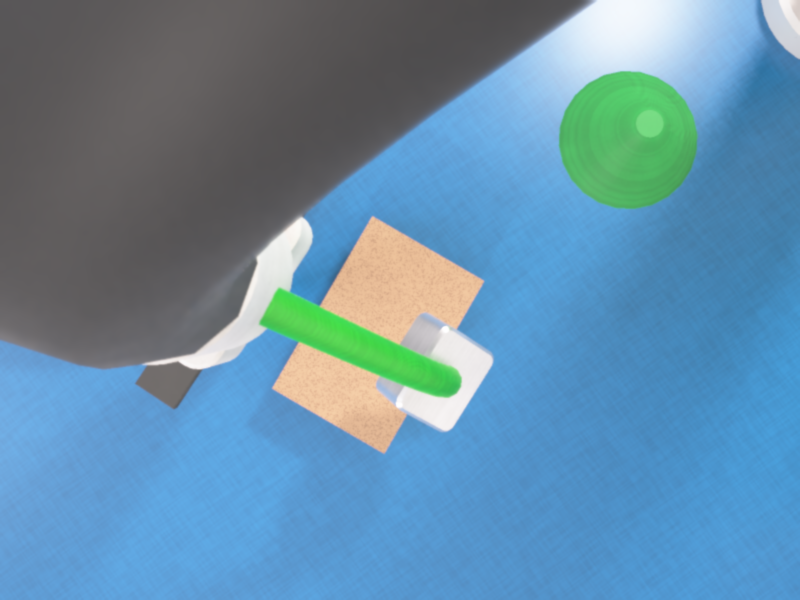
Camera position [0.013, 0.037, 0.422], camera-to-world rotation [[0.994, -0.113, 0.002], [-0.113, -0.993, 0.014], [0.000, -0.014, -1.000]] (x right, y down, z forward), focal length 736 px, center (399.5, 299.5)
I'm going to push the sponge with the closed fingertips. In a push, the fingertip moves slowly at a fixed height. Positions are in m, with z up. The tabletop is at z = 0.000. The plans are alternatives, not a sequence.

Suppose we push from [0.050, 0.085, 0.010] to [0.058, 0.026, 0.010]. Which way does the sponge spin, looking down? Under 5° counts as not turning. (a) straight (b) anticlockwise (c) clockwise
c

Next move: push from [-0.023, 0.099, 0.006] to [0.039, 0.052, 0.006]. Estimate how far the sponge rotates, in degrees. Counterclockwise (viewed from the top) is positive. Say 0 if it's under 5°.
-37

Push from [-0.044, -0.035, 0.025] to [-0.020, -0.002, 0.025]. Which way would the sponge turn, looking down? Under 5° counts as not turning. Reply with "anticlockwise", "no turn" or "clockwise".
no turn

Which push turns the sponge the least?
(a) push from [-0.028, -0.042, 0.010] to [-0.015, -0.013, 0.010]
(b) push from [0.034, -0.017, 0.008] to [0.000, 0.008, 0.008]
(a)

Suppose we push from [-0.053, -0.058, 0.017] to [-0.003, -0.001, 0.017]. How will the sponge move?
It slides, and turns counterclockwise by about 10° (seen from above).

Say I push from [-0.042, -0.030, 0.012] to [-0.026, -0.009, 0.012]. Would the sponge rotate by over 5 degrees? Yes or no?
No

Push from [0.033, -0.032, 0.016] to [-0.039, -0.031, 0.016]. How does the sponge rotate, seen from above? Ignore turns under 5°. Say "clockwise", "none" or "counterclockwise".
clockwise

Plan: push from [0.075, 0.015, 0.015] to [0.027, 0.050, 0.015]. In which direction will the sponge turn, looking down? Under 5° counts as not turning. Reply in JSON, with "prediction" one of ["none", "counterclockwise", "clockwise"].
{"prediction": "counterclockwise"}

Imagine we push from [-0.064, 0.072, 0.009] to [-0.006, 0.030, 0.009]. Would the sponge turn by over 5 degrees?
No

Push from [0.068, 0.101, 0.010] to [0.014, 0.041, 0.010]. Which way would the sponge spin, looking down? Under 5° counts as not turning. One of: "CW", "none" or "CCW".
none
